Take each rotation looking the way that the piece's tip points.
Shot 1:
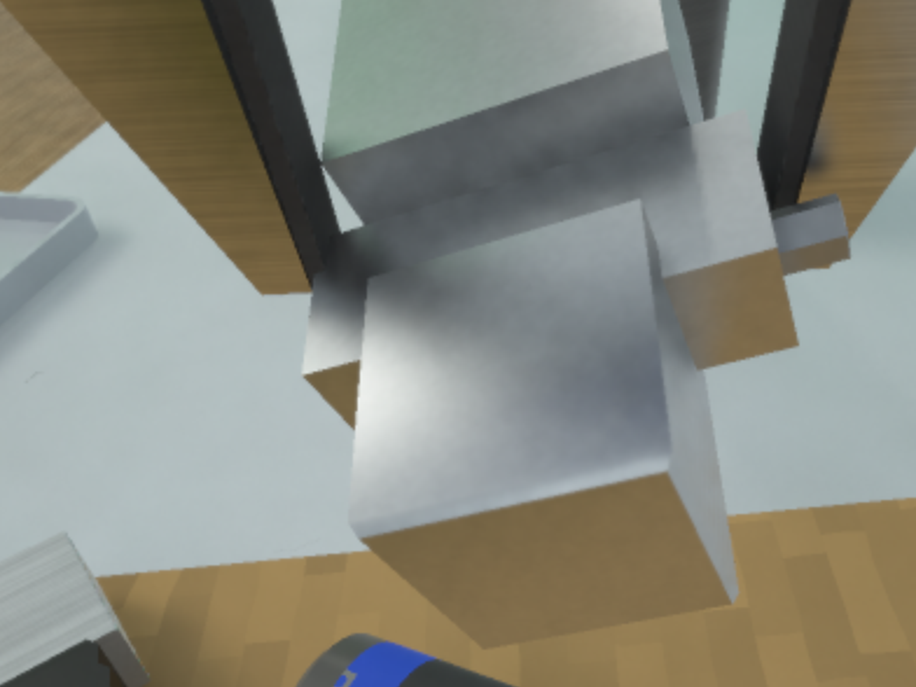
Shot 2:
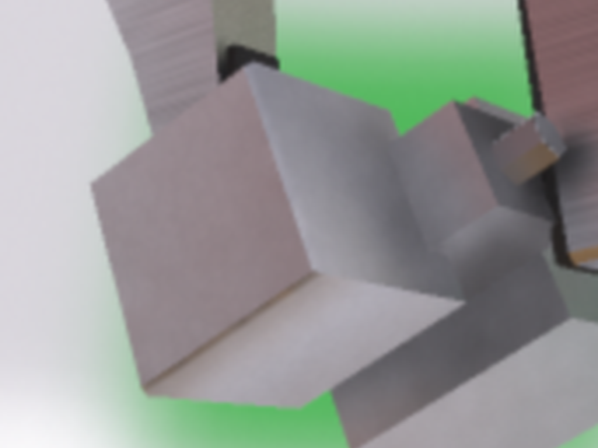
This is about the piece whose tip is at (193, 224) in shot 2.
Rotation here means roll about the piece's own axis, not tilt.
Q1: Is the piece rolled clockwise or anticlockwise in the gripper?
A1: Clockwise

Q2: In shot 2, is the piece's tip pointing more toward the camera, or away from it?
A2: Toward
